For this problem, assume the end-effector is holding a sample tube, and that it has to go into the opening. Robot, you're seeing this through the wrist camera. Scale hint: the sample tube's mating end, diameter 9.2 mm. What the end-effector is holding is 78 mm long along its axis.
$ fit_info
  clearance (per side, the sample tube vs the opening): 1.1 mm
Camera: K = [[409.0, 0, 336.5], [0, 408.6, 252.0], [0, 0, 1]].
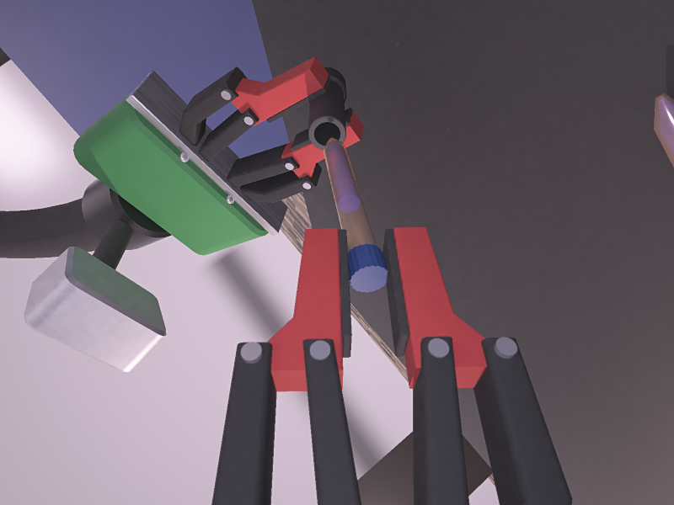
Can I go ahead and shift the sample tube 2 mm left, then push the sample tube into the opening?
No. Swing the sample tube's back end 7° left, pivoting on its tip. Then make that move, and push it straight in.
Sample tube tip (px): x=331, y=140
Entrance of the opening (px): x=327, y=134
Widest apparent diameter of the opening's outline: 27 px
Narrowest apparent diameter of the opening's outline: 24 px
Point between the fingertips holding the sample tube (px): x=364, y=241
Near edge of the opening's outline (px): x=327, y=122
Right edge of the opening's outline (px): x=340, y=134
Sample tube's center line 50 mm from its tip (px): x=352, y=217
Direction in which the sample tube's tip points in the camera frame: [-0.15, -0.70, 0.70]
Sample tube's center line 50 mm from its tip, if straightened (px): x=333, y=219
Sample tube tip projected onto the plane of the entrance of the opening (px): x=331, y=134
